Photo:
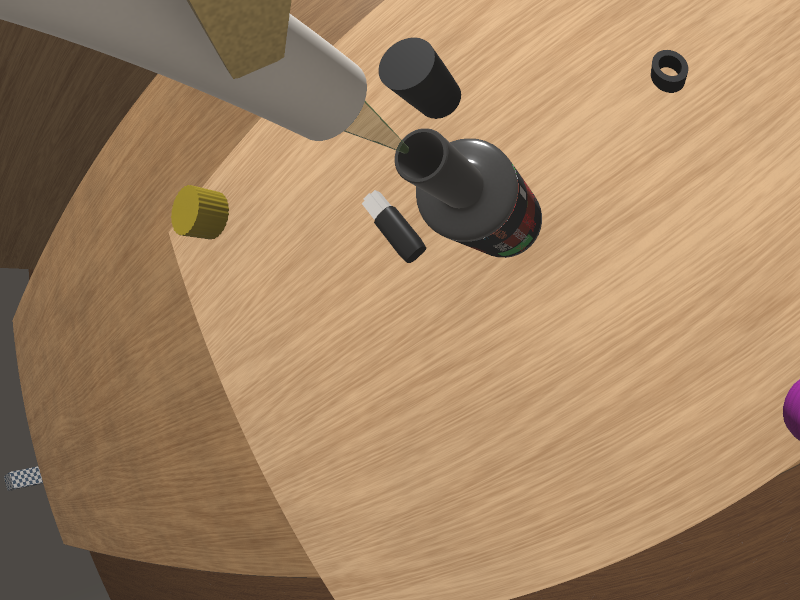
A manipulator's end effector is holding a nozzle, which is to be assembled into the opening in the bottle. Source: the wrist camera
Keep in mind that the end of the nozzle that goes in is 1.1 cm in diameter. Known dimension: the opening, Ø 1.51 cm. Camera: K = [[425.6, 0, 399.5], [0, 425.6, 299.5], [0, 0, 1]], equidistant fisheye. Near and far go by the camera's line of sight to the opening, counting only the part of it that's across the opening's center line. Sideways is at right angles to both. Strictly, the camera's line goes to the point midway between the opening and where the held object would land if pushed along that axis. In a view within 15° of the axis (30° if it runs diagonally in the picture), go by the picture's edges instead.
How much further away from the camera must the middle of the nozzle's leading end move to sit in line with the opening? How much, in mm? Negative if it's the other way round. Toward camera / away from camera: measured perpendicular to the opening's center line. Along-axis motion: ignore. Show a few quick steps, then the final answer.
Leading end at (405, 150), opening at (420, 155)
Gap along the axis ≈ 7.4 mm
Pushed straight in, it lands at (416, 157)
Its miss has a component of 1.2 px away from the camera
Scale that way ≈ 2.82 px/mm
Offset = 1.2 / 2.82 = 0.4 mm
So: -0.4
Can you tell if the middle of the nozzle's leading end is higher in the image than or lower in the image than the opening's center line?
lower
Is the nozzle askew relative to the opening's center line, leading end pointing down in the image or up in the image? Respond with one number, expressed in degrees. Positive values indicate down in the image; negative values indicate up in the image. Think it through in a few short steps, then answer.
Leading end at (405, 150)
50 mm back along its center line: (290, 76)
If it were straight, that would be at (290, 75)
The difference has a component of 0.6 px down in the image
At about 5.09 px/mm, that's 0.6 / 5.09 = 0.1 mm
Its tail end leans asin(0.1 / 50) = 0° that way
So: 0
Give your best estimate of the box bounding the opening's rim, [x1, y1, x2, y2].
[397, 132, 443, 178]
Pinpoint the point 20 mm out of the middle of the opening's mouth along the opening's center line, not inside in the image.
(388, 132)
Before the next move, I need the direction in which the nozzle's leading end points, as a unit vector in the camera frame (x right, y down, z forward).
[0.46, 0.00, 0.89]
